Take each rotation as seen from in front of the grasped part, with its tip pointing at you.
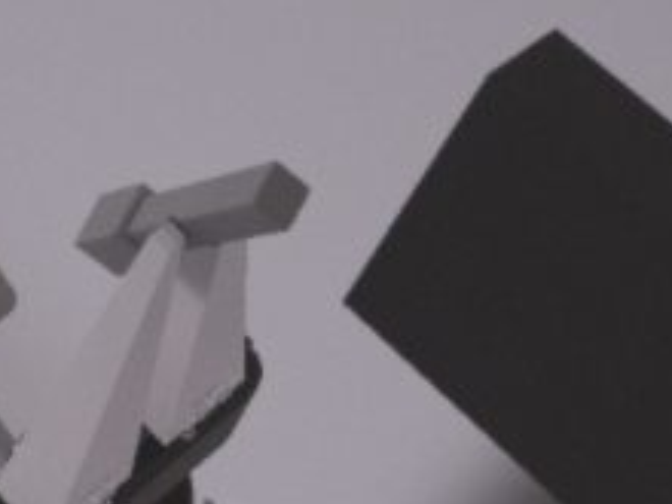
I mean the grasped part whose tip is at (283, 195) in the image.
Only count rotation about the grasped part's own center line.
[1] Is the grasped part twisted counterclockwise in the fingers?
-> yes
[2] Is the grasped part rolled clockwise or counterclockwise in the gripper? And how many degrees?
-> counterclockwise, 22°
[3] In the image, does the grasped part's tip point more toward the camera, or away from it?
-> toward
